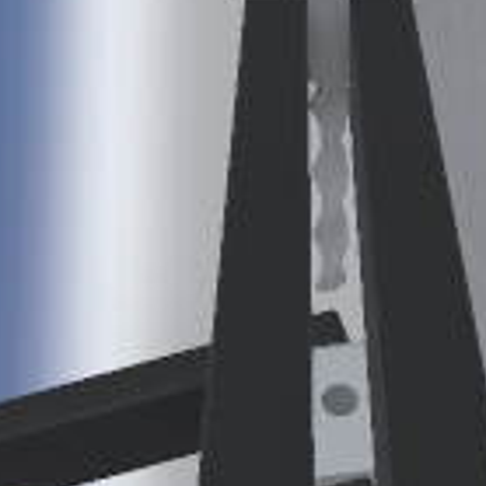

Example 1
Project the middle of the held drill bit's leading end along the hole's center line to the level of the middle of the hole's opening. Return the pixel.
(331, 376)
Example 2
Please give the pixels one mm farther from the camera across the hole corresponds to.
7.7
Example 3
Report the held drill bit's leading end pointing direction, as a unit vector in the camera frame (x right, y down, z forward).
[0.03, 0.78, 0.62]
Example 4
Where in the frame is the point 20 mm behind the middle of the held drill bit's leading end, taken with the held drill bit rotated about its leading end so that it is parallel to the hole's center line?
(329, 161)
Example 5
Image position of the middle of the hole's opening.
(340, 400)
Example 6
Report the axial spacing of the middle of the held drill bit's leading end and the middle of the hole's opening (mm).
17.6
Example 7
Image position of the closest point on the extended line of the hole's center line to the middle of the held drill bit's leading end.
(340, 307)
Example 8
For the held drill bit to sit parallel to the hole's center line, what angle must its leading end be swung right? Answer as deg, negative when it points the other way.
0
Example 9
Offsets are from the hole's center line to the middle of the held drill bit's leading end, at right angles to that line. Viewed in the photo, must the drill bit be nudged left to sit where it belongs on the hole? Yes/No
No
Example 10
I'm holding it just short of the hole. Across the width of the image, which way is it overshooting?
To the left.
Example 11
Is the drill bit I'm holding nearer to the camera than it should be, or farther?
It's farther than it should be.
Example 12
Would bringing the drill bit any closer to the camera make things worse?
No
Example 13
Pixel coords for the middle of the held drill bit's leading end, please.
(330, 283)
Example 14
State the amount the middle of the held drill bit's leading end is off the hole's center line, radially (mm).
3.3
